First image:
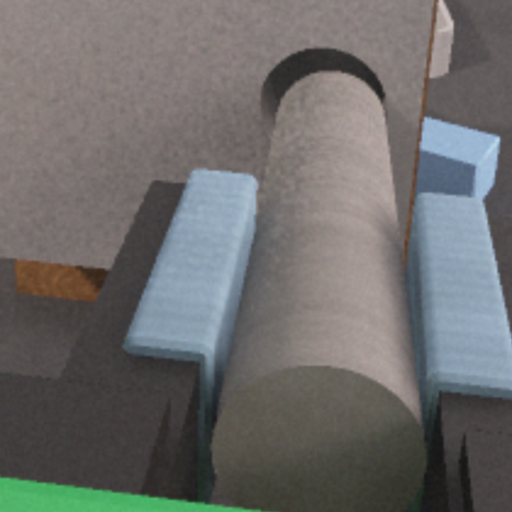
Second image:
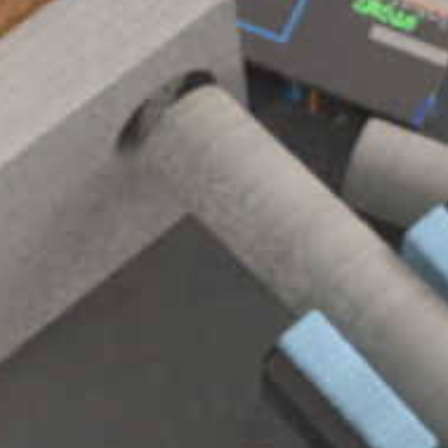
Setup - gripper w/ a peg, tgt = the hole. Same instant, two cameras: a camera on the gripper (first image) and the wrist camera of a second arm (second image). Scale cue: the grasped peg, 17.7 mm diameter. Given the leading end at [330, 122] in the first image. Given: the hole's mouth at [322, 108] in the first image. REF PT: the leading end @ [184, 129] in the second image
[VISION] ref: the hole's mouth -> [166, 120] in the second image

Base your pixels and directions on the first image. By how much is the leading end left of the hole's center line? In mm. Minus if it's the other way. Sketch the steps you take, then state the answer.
Leading end at [330, 122], hole at [322, 108]
Gap along the axis ≈ 2.6 mm
Pushed straight in, it lands at [331, 116]
Its miss has a component of 9.7 px right
Scale that way ≈ 6.05 px/mm
Offset = 9.7 / 6.05 = 1.6 mm
Answer: -1.6
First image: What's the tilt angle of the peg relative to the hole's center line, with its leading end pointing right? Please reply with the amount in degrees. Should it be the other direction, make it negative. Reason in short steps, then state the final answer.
Leading end at [330, 122]
50 mm back along its center line: [323, 307]
If it were straight, that would be at [307, 316]
The difference has a component of 15.0 px right
At about 9.51 px/mm, that's 15.0 / 9.51 = 1.6 mm
Its rear end leans asin(1.6 / 50) = 2° that way, so its leading end points left
Answer: -2
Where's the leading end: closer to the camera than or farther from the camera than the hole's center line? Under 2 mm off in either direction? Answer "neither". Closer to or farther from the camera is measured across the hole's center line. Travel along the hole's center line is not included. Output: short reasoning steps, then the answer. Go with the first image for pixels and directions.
The first image: leading end at [330, 122], hole at [322, 108]
The second image: leading end at [184, 129], hole at [166, 120]
Let g be the gap along the axis, d the offset away from the first image's camera, and s the offset to the right in the first image
s ≈ 1.6 mm
In the first image it looks 2.1 mm out along the axis: 0.4 g + 0.92 d - 0.01 s = 2.1
In the second image it looks 3.0 mm out along the axis: 0.91 g + 0.4 d + 0.12 s = 3.0
Solving: g = 2.6 mm, d = 1.2 mm
Answer: neither
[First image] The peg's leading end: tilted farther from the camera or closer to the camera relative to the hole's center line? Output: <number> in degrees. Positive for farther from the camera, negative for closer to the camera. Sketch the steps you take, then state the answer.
If it were straight, the peg would be seen about 24° from end-on
It's seen about 23° from end-on
Its rear end leans 24 - 23 = 1° closer to the camera, so its leading end points farther from the camera
Answer: 1
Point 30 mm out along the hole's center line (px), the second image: [289, 249]
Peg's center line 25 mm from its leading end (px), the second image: [290, 231]
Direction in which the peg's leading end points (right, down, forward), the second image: [-0.70, -0.68, 0.20]
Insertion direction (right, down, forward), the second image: [-0.68, -0.71, 0.19]
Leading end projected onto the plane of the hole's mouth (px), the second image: [174, 118]
